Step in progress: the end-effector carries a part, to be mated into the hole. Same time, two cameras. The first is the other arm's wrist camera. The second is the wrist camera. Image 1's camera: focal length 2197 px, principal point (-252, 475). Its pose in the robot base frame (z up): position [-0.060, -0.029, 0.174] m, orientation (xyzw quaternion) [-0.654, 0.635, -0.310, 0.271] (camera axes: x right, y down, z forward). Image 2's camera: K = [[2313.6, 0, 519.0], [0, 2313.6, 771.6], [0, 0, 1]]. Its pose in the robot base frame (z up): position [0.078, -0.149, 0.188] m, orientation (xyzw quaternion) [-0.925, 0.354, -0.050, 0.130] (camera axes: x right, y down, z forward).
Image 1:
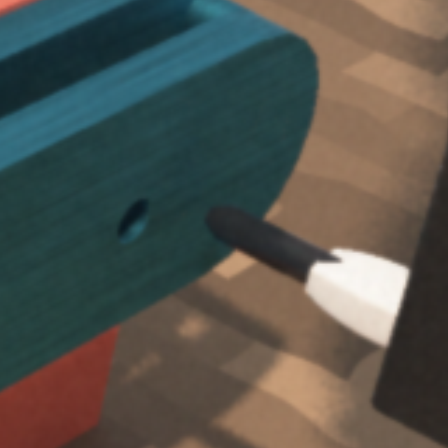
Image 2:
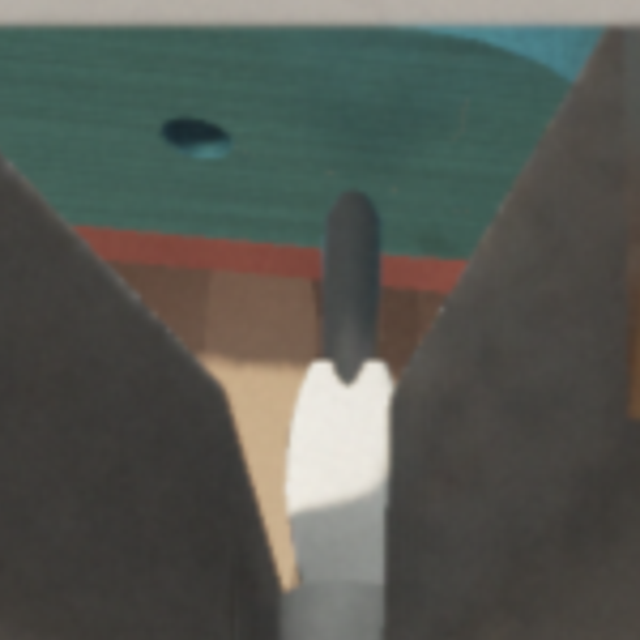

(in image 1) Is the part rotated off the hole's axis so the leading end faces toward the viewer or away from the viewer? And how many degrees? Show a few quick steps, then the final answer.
Leading end at (210, 215)
20 mm back along its center line: (385, 302)
If it were straight, that would be at (374, 311)
The difference has a component of 6.3 px away from the viewer
At about 3.84 px/mm, that's 6.3 / 3.84 = 1.6 mm
Its tail end leans asin(1.6 / 20) = 5° that way, so its leading end points toward the viewer
So: 5° toward
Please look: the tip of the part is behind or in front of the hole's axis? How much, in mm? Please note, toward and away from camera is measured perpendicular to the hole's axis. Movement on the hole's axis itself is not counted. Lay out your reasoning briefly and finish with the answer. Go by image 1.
Image 1: leading end at (210, 215), hole at (134, 220)
Image 2: leading end at (353, 198), hole at (196, 138)
Let g be the gap along the axis, d the offset away from image 1's camera, and s the offset downward in image 1
s ≈ -4.2 mm
In image 1 it looks 6.2 mm out along the axis: 0.89 g + 0.46 d + 0.01 s = 6.2
In image 2 it looks 10.8 mm across the axis (right is positive): 0.9 d - 0.43 s = 10.8
Solving: g = 1.8 mm, d = 10.0 mm
So: 10.0 mm behind
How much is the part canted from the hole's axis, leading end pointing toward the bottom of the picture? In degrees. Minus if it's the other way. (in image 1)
4
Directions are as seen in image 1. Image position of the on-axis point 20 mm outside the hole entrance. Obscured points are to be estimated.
(299, 320)
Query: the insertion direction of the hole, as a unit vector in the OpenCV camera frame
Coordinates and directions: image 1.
[-0.67, -0.52, 0.53]
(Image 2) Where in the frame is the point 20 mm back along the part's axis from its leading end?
(347, 476)
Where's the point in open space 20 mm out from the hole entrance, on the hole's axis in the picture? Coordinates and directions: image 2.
(151, 416)
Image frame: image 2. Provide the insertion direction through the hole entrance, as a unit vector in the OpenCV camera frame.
[0.10, -0.96, 0.28]
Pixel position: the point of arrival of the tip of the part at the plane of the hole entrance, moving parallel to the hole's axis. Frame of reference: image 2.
(357, 175)
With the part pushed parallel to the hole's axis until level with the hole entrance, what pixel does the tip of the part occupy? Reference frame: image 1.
(196, 207)
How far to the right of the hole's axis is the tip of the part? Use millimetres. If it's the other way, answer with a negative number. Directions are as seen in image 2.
10.8
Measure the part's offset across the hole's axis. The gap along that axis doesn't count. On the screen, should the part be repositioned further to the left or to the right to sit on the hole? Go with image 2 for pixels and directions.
It should be repositioned further to the left.
